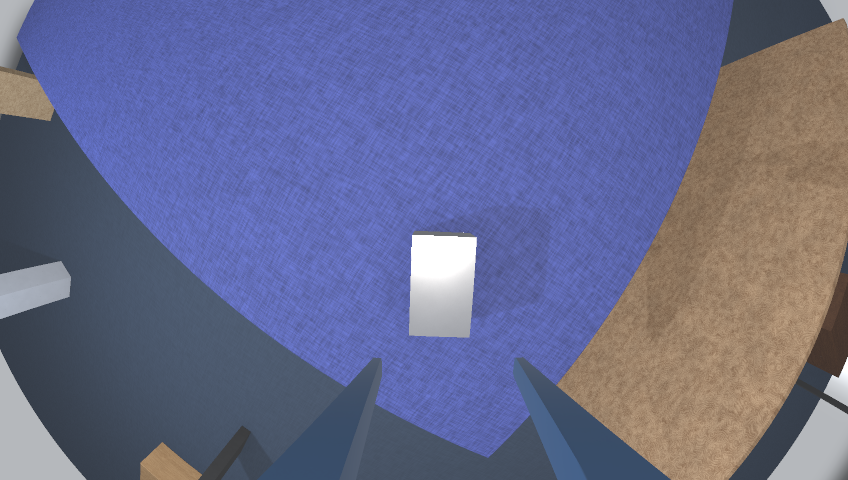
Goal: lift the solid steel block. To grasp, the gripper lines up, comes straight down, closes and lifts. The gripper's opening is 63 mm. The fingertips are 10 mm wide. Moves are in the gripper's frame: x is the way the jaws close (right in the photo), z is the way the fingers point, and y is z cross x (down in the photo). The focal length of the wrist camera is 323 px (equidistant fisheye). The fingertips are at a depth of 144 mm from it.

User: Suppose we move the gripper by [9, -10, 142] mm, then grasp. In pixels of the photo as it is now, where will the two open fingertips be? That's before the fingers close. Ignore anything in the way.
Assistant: [414, 279] and [485, 279]

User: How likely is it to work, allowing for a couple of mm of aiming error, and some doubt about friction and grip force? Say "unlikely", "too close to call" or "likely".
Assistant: unlikely

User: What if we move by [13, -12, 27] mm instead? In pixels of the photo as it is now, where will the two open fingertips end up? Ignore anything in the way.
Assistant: [411, 322] and [525, 321]

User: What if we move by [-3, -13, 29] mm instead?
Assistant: [383, 319] and [497, 320]

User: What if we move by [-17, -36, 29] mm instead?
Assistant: [356, 278] and [475, 280]

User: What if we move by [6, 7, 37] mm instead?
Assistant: [401, 346] and [508, 345]
